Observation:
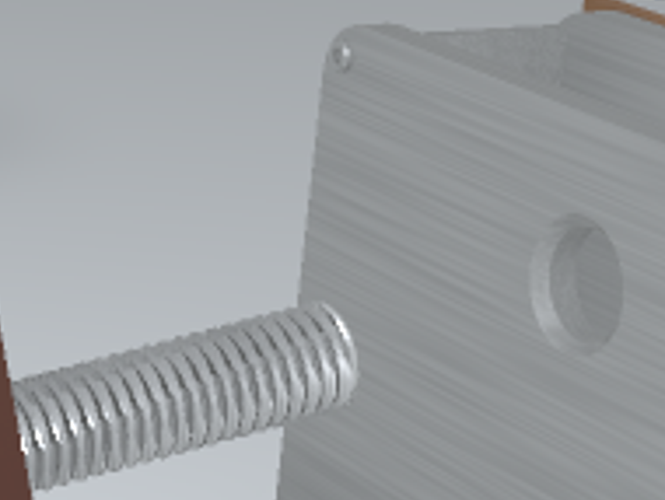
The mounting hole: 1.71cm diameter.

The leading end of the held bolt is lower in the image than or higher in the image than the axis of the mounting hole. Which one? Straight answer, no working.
lower
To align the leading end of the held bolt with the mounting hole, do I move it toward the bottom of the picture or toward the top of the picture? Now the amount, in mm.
up, 5.7 mm
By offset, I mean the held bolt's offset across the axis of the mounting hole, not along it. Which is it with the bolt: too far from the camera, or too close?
Too far from the camera, 2.5 mm.
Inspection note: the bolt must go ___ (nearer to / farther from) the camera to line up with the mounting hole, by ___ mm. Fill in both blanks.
Nearer to, 2.5 mm
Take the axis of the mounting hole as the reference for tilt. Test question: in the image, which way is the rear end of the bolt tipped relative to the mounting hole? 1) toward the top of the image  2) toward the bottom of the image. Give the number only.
2
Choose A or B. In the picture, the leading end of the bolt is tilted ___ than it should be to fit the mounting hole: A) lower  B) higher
B
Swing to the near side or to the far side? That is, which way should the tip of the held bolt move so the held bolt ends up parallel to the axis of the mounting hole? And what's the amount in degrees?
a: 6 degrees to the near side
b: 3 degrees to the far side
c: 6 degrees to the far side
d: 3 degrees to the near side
c
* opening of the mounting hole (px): (575, 285)
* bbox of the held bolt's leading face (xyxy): [304, 304, 358, 404]
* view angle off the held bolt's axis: 62 degrees
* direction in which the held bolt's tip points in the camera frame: [0.90, -0.25, 0.36]
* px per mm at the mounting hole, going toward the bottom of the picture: 6.9
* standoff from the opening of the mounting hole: 42.3 mm
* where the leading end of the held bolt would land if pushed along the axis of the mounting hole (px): (568, 325)
